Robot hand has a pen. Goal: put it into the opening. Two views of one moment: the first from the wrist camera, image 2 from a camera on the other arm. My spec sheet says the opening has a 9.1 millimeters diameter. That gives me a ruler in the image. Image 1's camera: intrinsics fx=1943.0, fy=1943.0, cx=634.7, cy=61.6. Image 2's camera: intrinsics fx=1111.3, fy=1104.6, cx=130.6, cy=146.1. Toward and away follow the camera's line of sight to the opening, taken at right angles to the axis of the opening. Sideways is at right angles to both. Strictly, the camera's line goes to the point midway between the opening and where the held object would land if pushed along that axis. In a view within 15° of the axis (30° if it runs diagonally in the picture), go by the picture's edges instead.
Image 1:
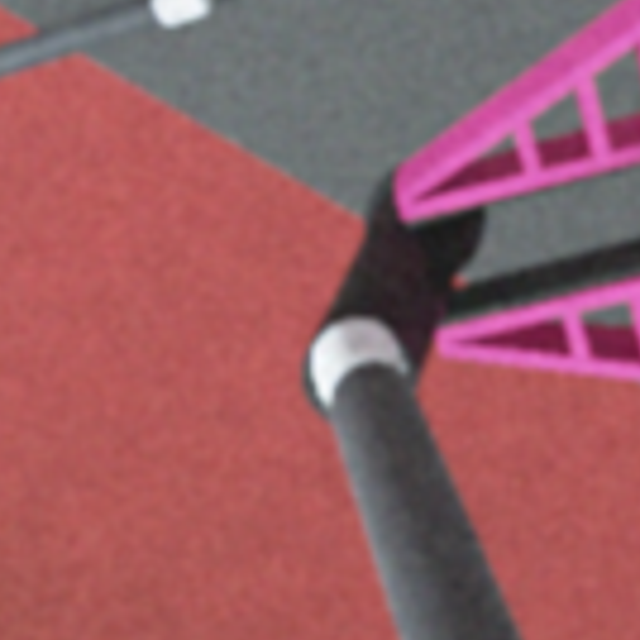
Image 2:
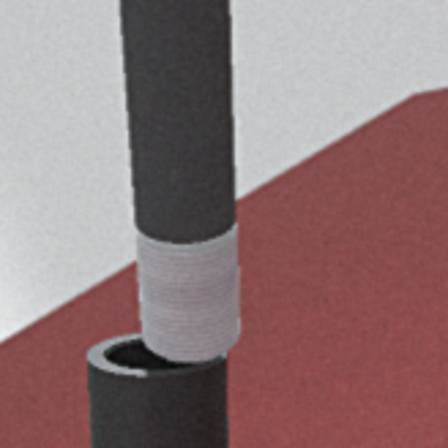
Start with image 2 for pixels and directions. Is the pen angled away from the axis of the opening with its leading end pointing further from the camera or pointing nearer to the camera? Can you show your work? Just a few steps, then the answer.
If it were straight, the pen would be seen about 73° from end-on
It's seen about 55° from end-on
Its tail end leans 73 - 55 = 18° nearer to the camera, so its leading end points further from the camera
Answer: further
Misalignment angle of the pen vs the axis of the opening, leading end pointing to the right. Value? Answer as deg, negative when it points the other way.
1
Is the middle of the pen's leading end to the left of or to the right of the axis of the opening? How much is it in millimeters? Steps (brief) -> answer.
Leading end at [191, 341], opening at [156, 352]
Gap along the axis ≈ 1.2 mm
Pushed straight in, it lands at [191, 354]
Its miss has a component of 34.8 px to the right
Scale that way ≈ 11.14 px/mm
Offset = 34.8 / 11.14 = 3.1 mm
Answer: right, 3.1 mm
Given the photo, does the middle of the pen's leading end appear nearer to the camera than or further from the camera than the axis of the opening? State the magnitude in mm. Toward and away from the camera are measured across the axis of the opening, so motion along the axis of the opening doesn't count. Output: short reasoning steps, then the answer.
Image 2: leading end at [191, 341], opening at [156, 352]
Image 1: leading end at [354, 355], opening at [358, 378]
Let g be the gap along the axis, d the offset away from image 2's camera, and s the offset to the right in image 2
s ≈ 3.1 mm
In image 2 it looks 1.0 mm out along the axis: 0.95 g + 0.3 d = 1.0
In image 1 it looks -1.3 mm across the axis (right is positive): -0.81 d - 0.59 s = -1.3
Solving: g = 1.3 mm, d = -0.7 mm
Answer: nearer, 0.7 mm
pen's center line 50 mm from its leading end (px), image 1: [435, 573]
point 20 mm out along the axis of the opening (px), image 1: [321, 466]
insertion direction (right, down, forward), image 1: [0.04, -0.27, 0.96]
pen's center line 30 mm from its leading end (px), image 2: [175, 23]
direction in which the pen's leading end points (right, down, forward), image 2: [0.06, 0.90, 0.42]
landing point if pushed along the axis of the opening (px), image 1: [356, 350]
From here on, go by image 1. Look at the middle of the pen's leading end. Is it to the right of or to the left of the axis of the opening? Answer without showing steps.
left
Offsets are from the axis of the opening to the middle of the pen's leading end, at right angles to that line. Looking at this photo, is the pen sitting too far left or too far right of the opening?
It's sitting too far left.
